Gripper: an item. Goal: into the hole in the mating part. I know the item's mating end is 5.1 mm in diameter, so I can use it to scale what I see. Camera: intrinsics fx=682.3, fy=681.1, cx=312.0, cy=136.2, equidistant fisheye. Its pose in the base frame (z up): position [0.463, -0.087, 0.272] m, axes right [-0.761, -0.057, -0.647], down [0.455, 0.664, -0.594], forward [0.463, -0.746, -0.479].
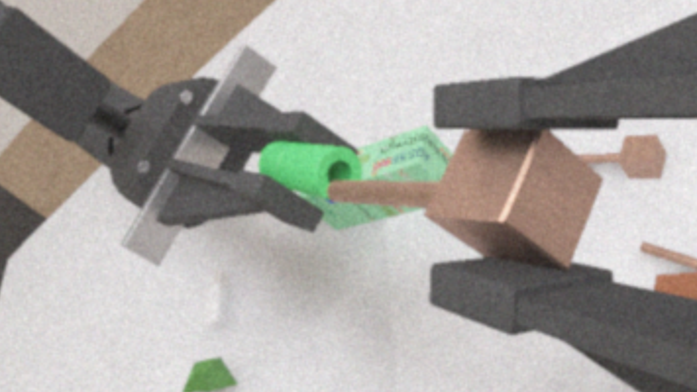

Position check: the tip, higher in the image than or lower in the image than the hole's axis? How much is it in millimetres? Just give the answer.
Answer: Lower, 4.1 mm

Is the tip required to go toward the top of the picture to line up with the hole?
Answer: Yes

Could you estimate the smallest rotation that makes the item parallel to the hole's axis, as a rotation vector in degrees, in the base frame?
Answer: [-3, -2, -3]

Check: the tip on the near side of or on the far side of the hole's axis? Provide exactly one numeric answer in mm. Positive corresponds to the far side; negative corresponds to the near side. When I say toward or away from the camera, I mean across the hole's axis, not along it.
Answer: -3.3

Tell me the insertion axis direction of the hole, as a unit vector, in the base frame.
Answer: [0.73, -0.66, -0.14]

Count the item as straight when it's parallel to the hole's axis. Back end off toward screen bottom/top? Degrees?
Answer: Toward screen top, 4°

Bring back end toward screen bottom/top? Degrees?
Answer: Toward screen bottom, 4°

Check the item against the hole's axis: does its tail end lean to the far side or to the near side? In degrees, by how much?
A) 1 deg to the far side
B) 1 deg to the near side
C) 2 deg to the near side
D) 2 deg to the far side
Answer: C

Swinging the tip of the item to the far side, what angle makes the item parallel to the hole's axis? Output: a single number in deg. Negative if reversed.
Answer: -2

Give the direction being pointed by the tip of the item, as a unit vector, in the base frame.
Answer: [0.76, -0.62, -0.19]

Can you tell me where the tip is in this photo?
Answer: (336, 191)

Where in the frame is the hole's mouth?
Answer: (339, 174)

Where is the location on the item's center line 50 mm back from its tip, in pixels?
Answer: (471, 196)

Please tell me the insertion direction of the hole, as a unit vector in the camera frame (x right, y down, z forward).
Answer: [-0.43, -0.03, 0.90]

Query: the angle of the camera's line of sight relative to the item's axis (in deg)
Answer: 27 deg

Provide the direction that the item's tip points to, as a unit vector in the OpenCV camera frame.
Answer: [-0.42, 0.05, 0.91]

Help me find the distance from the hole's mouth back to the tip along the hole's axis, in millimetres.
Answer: 6.2 mm

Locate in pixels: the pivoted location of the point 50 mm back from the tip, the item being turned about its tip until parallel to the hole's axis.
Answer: (474, 219)

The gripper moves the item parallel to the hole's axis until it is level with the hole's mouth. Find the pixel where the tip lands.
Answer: (324, 188)

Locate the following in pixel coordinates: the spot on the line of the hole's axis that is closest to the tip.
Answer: (352, 176)
